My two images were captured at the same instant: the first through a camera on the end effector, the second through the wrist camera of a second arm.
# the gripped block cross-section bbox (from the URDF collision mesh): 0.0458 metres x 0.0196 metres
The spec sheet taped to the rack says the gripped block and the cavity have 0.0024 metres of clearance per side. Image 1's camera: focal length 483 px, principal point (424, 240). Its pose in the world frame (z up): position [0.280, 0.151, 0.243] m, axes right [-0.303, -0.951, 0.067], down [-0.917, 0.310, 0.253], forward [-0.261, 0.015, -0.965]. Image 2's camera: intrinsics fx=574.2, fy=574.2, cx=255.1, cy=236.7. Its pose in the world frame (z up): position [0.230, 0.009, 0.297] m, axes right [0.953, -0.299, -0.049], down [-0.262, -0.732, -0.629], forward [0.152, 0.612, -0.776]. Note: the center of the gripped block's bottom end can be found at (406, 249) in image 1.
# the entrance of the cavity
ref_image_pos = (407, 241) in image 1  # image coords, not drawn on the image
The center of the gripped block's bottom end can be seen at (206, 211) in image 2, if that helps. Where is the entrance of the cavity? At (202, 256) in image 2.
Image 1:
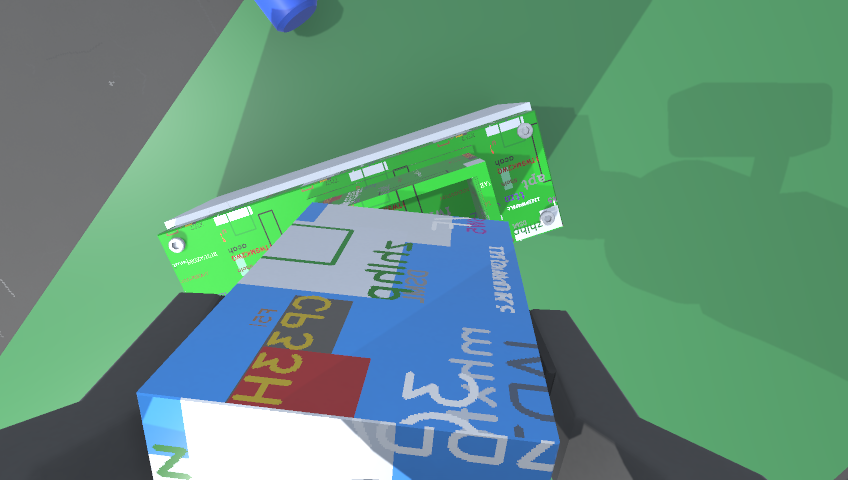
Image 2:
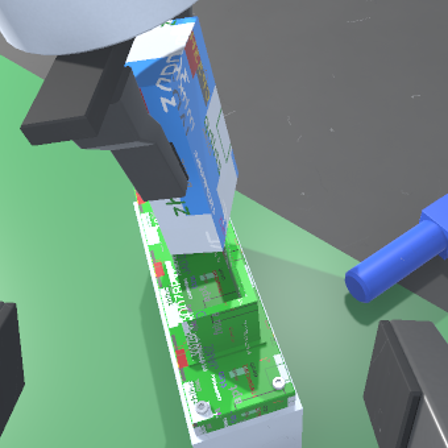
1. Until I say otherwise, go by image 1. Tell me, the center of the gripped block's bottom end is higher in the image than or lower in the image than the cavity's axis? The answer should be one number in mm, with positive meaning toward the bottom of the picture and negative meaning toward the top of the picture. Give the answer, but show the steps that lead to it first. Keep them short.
Leading end at (406, 249), cavity at (407, 241)
Gap along the axis ≈ 27.3 mm
Pushed straight in, it lands at (403, 224)
Its miss has a component of 16.7 px toward the top of the picture
Scale that way ≈ 3.28 px/mm
Offset = 16.7 / 3.28 = 5.1 mm
=> -5.1
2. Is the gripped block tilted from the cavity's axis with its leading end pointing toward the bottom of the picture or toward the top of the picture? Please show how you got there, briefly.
Leading end at (406, 249)
50 mm back along its center line: (368, 388)
If it were straight, that would be at (418, 346)
The difference has a component of 44.2 px toward the bottom of the picture
At about 6.3 px/mm, that's 44.2 / 6.3 = 7.0 mm
Its back end leans asin(7.0 / 50) = 8° that way, so its leading end points toward the top of the picture
=> Up
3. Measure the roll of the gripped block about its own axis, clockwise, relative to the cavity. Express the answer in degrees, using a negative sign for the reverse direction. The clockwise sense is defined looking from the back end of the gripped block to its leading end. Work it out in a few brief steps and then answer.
Across its leading end, its midline runs from (313, 240) to (502, 259)
Matched to the cavity, that would run from (320, 272) to (500, 225)
So it's rolled about 22° clockwise
=> 22
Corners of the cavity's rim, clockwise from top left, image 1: (312, 229), (477, 175), (499, 252), (341, 303)
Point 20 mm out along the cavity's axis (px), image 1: (410, 260)
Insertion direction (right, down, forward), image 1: [-0.07, -0.25, 0.97]
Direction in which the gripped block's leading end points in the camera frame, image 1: [0.08, -0.39, 0.92]
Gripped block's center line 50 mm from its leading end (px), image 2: (169, 97)
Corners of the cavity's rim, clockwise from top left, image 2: (162, 221), (214, 207), (246, 296), (187, 313)
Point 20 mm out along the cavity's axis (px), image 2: (196, 226)
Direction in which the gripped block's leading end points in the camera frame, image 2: [0.19, 0.72, 0.66]
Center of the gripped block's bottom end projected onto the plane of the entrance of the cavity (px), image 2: (214, 254)
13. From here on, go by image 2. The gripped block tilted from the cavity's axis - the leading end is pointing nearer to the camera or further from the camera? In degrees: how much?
Nearer, 10°
